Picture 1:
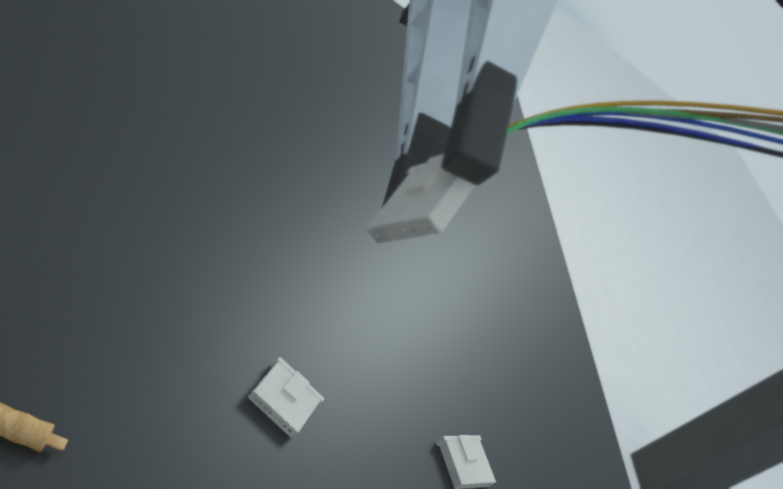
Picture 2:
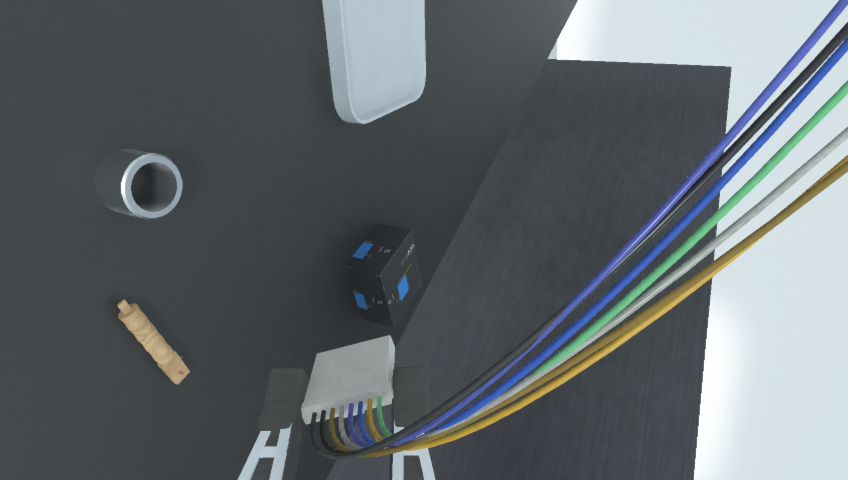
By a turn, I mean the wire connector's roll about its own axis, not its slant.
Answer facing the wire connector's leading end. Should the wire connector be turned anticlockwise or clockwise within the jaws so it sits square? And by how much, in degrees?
16° anticlockwise
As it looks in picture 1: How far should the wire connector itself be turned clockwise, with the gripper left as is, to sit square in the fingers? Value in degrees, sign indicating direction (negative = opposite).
-16
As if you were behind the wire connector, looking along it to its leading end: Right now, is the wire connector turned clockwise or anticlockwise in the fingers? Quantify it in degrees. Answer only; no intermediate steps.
16° anticlockwise
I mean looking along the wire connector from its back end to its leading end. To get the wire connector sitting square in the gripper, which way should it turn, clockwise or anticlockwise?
clockwise
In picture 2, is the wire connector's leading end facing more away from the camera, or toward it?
away
